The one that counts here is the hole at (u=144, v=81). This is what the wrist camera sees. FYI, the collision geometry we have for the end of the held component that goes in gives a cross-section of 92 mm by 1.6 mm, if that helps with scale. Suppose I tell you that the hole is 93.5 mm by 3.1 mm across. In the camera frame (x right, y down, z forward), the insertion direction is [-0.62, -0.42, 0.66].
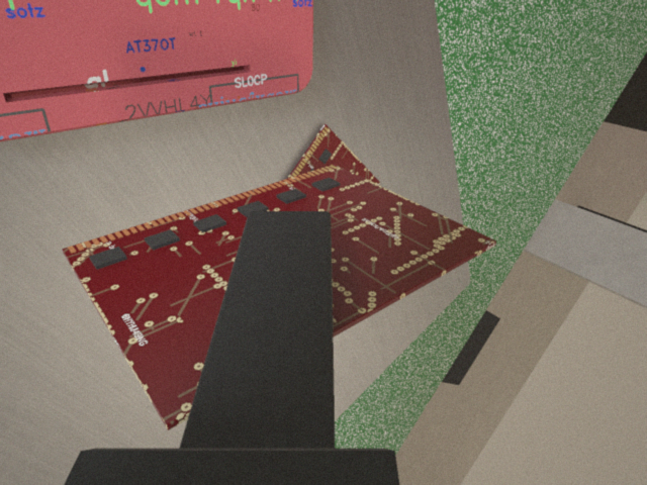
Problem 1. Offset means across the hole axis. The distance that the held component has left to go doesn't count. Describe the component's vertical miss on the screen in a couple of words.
Too far down
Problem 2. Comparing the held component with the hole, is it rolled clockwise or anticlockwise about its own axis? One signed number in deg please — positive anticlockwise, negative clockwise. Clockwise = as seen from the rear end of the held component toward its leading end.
+1
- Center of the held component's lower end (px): x=220, y=201
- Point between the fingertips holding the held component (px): x=291, y=249
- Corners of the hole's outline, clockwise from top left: x=6, y=92, x=248, y=64, x=248, y=72, x=9, y=102
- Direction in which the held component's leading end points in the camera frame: [-0.62, -0.42, 0.66]
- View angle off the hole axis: 22 deg
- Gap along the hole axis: 66 mm
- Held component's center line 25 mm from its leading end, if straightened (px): x=263, y=233
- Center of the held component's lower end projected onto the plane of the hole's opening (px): x=144, y=144
